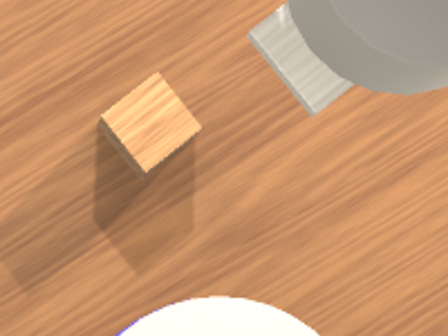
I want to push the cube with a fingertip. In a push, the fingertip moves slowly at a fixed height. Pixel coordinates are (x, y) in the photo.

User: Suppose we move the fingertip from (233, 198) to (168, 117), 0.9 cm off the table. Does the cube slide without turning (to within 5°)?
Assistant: No
